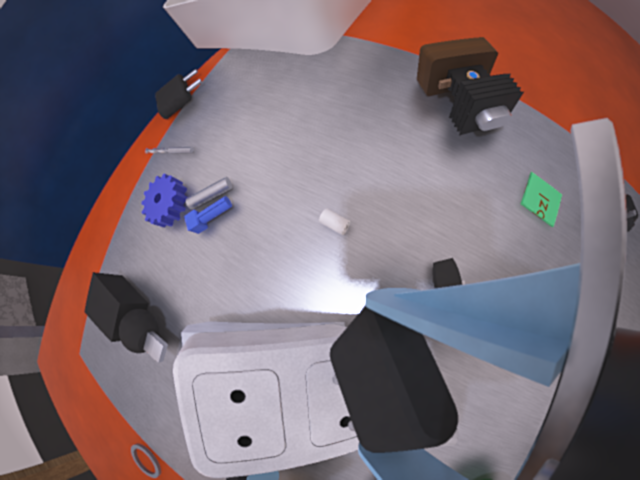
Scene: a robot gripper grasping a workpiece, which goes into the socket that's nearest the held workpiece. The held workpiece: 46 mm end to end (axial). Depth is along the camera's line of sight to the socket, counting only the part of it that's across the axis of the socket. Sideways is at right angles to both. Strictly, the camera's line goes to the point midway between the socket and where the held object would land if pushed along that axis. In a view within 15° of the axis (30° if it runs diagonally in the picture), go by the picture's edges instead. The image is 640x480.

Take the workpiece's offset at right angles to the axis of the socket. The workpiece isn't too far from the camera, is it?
No, it isn't.

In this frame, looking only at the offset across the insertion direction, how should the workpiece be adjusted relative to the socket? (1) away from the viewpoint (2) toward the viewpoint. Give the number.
1

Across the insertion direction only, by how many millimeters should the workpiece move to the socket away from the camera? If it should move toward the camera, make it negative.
+4 mm

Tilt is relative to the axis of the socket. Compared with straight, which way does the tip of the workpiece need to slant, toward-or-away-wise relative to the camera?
Toward the camera

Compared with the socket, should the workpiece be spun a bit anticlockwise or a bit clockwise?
clockwise

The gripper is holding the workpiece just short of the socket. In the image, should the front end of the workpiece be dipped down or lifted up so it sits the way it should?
up

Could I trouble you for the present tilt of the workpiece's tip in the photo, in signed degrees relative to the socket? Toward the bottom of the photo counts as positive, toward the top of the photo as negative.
+21°
